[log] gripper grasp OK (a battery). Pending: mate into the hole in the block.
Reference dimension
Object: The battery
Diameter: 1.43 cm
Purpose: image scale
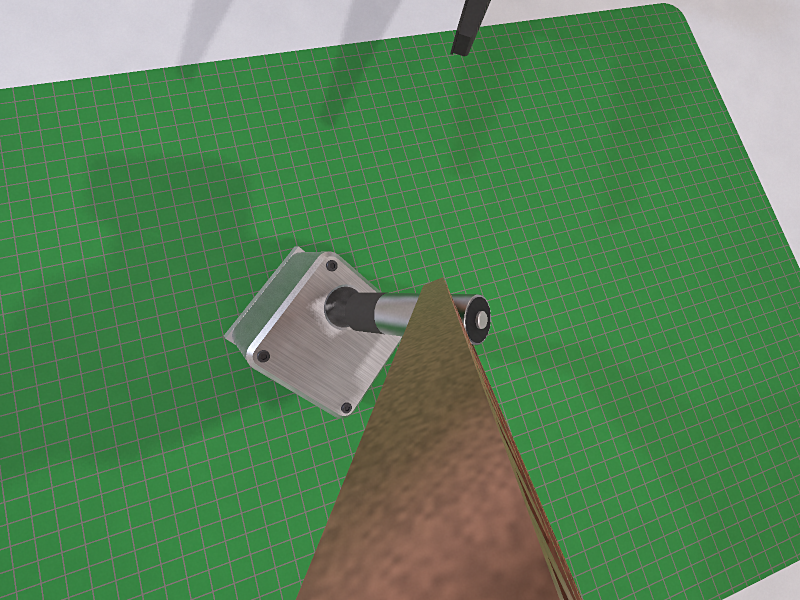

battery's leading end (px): (359, 311)
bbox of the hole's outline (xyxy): [326, 286, 365, 327]
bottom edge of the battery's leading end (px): (355, 330)
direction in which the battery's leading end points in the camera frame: [-0.74, -0.03, 0.67]
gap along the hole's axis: 11.1 mm
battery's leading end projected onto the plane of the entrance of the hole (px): (347, 308)

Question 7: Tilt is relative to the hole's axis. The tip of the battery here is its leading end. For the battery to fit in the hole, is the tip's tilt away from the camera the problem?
No

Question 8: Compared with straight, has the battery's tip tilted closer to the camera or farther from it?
Closer to the camera.

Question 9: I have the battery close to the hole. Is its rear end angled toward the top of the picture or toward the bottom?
Top

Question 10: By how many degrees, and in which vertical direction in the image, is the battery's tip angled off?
9° down
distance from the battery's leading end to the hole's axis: 0.5 mm
